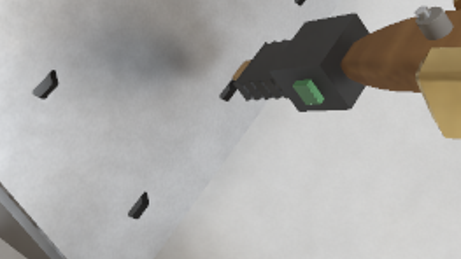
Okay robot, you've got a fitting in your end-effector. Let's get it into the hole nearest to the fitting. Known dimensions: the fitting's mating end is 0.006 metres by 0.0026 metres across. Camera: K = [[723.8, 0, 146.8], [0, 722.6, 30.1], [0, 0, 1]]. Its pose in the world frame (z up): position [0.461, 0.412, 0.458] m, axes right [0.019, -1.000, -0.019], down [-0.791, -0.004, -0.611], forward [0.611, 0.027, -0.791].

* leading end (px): (240, 73)
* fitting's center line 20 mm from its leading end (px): (305, 65)
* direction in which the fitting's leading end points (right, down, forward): [-0.56, 0.12, 0.82]
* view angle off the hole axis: 46°
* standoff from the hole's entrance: 8.6 mm
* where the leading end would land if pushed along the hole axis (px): (213, 71)
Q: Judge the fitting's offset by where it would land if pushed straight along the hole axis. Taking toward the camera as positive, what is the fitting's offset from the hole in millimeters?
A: 5.7 mm
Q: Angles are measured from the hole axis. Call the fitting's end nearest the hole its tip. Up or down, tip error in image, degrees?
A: Down 6°
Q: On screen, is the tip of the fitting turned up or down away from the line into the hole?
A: down
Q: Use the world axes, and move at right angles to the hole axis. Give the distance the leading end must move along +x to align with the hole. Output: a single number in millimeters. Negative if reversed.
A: -1.8
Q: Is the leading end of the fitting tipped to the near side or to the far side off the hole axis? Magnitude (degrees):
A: 6° to the far side
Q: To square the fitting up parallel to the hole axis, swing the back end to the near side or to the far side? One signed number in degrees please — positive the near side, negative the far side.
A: -6
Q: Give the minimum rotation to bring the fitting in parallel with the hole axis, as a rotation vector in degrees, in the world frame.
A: [7, -5, 0]
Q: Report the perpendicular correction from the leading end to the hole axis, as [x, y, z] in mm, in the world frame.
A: [-1.8, -4.0, -5.7]
